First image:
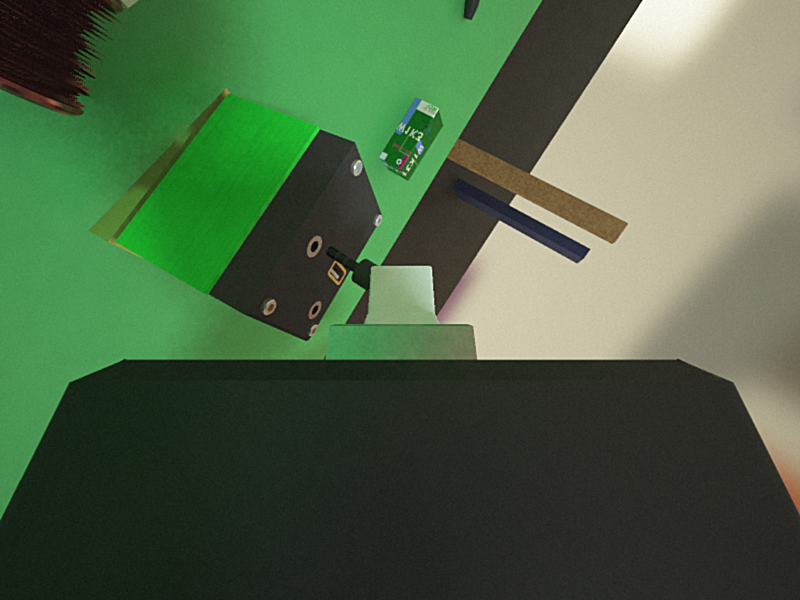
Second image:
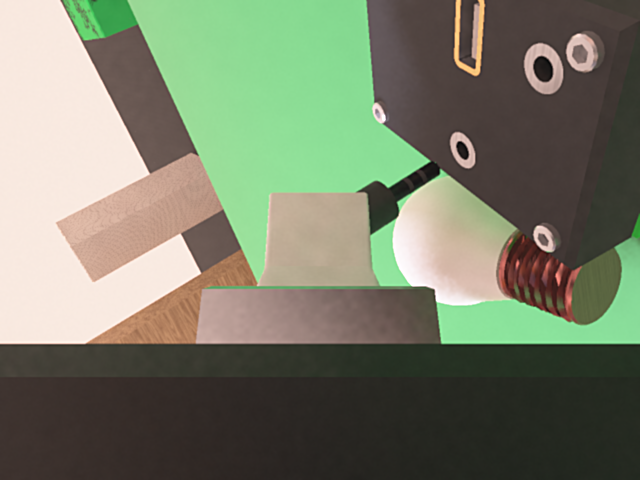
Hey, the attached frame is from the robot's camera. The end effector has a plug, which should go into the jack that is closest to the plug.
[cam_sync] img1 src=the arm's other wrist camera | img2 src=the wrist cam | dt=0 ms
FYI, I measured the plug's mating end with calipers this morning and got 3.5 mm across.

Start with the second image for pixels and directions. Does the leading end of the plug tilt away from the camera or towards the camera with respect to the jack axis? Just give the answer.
Away
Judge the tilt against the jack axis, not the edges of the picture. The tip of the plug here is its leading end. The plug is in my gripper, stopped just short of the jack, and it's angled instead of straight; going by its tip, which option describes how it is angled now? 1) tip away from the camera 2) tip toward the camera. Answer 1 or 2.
1
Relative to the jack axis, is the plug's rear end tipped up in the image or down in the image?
Down
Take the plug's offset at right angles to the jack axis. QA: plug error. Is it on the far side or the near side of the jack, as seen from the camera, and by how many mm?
Far side, 1.6 mm
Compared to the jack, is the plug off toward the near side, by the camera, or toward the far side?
Toward the far side, 1.6 mm.
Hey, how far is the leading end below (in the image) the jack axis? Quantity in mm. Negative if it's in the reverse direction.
0.8
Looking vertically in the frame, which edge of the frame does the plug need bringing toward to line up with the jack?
The top edge
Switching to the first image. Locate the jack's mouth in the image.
(314, 246)
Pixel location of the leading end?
(328, 250)
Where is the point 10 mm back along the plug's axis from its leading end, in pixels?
(351, 264)
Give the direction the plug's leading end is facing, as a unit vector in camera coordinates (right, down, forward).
[-0.80, -0.51, 0.30]
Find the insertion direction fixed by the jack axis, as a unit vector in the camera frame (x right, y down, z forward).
[-0.87, -0.42, 0.25]
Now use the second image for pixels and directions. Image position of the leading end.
(436, 167)
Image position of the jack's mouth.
(462, 150)
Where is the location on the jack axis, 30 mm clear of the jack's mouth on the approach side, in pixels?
(338, 209)
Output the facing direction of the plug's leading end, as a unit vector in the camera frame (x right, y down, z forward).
[0.80, -0.51, 0.31]
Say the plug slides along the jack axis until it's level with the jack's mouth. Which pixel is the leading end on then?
(460, 155)
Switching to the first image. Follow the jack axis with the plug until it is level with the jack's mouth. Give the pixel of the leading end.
(313, 243)
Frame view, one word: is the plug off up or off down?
up
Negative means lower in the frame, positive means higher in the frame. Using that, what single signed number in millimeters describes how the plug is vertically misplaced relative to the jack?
+0.9 mm
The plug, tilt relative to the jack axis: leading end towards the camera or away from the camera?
Away
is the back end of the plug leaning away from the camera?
no
